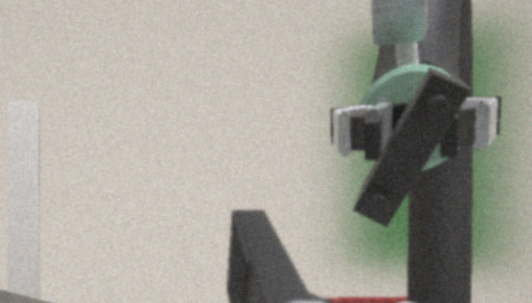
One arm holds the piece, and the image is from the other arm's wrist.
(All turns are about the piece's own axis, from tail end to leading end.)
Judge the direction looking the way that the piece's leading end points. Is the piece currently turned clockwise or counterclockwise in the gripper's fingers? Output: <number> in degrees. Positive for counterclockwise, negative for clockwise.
+29
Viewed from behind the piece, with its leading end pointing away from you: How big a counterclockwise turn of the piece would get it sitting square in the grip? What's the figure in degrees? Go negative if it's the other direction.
-29
